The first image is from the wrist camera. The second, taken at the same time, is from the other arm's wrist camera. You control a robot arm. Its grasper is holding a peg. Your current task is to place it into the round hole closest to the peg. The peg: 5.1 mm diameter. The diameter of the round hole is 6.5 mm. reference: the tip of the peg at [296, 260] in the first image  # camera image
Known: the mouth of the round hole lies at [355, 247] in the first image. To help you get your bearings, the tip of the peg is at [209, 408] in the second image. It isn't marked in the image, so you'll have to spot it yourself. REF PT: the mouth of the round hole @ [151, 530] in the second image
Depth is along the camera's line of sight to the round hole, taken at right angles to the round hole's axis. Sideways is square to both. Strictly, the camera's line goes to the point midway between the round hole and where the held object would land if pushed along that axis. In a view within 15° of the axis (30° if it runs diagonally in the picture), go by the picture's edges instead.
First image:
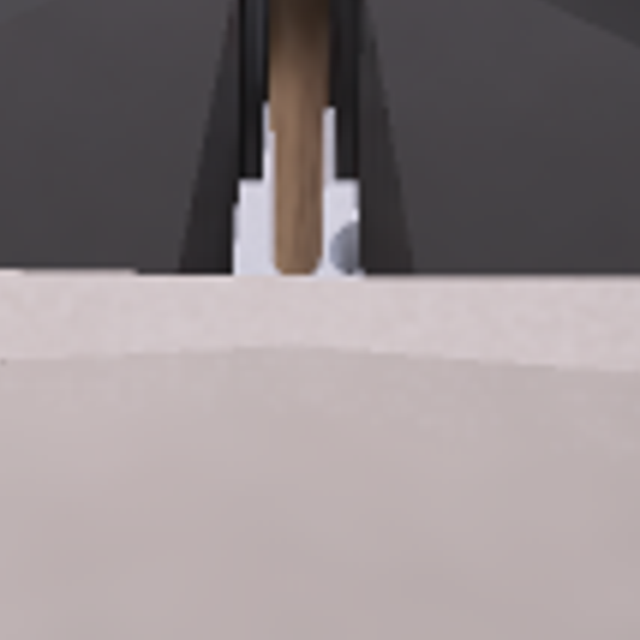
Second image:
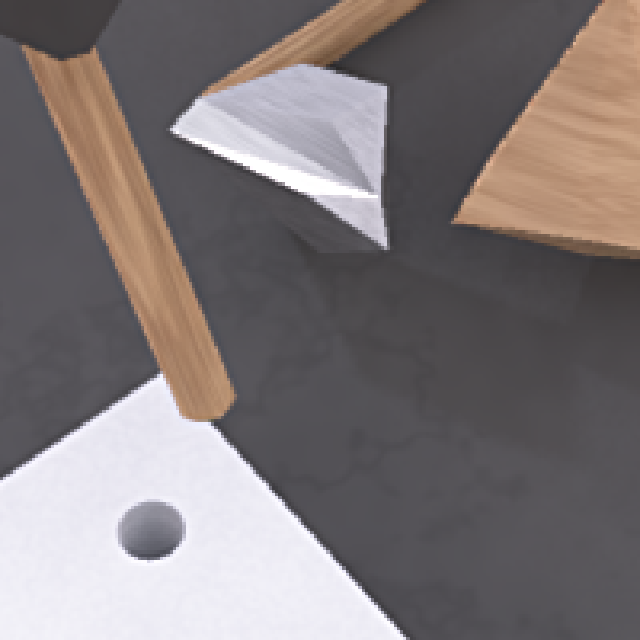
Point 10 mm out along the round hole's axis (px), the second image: [135, 476]
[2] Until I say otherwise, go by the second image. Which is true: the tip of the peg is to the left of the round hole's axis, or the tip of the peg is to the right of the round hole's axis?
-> Right
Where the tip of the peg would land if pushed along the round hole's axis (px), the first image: [353, 313]
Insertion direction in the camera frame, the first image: [0.48, 0.52, 0.71]
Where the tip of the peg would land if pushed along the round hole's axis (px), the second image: [227, 495]
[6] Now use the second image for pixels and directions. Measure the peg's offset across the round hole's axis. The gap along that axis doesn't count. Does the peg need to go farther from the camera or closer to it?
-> Closer to the camera, by 1.8 mm.
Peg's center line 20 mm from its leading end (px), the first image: [298, 164]
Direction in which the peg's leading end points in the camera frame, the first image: [0.08, 0.60, 0.80]
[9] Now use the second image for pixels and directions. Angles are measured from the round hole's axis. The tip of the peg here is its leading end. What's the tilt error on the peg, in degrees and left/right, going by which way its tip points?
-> 8° right
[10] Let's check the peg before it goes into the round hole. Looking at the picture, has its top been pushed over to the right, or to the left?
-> Left
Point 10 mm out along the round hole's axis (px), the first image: [319, 211]
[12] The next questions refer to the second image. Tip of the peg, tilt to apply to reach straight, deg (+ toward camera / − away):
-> -23°
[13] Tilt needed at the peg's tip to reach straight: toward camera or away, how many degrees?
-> Away, 23°
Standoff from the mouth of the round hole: 15.3 mm
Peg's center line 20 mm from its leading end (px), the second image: [129, 217]
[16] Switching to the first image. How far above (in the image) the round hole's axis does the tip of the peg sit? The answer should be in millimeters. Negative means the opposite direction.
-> -5.3
